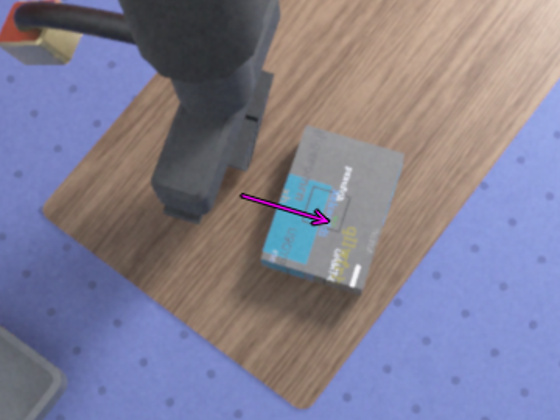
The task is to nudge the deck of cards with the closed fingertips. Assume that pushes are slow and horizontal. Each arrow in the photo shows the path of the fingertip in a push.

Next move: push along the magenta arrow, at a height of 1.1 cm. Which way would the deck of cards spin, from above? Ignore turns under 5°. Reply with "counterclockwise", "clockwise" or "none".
counterclockwise
